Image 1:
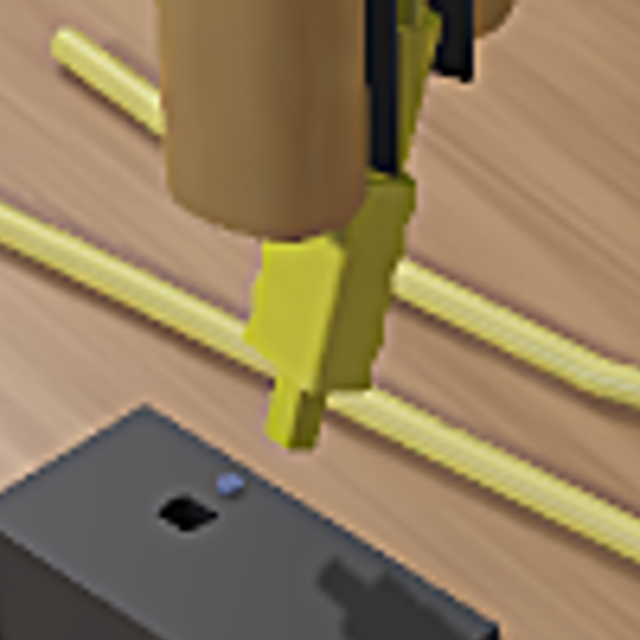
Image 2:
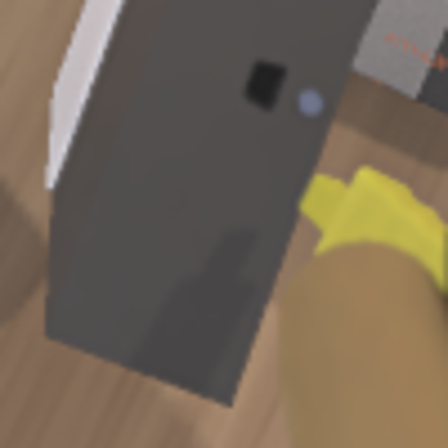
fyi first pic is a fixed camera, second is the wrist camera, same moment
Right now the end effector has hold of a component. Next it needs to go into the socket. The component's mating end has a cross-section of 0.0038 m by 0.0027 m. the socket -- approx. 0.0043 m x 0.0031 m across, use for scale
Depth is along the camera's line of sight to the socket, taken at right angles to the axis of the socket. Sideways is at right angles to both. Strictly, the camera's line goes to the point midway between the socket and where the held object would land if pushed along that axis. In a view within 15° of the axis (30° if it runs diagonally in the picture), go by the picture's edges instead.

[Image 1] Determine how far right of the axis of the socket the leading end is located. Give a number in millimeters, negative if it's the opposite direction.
8.2

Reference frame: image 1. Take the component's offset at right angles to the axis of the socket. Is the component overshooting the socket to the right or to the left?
right

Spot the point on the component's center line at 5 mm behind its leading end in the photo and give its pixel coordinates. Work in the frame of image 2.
(349, 226)

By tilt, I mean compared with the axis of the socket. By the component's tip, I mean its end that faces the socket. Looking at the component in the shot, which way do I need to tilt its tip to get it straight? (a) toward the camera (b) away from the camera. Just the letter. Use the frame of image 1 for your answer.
b

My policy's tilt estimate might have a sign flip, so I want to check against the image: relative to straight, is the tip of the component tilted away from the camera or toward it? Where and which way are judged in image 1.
The tip is tilted toward the camera.

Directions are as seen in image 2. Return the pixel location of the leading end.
(318, 195)

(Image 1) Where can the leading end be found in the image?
(288, 440)

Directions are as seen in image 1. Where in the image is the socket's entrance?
(186, 514)

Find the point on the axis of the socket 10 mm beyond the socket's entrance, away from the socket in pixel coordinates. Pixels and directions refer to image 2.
(279, 121)

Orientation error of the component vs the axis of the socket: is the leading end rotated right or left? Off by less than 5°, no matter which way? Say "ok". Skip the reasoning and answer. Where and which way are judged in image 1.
left

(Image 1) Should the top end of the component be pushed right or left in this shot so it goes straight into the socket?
Left.

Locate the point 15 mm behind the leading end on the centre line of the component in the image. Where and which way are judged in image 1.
(332, 255)

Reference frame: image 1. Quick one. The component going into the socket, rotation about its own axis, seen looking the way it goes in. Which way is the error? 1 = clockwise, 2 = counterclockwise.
1

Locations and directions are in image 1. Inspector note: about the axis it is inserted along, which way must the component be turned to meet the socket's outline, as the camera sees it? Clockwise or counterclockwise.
counterclockwise

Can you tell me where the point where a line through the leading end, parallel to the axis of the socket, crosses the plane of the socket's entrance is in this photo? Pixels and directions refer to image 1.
(296, 507)

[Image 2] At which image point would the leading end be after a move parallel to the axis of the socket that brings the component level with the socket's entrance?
(307, 169)

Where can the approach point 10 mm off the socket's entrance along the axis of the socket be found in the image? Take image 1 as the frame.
(171, 408)

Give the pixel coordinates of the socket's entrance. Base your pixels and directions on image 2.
(264, 84)

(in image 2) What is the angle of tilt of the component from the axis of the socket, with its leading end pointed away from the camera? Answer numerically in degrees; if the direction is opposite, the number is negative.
-16.8

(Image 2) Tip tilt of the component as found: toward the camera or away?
As found, the tip is tilted 16.8° toward the camera.
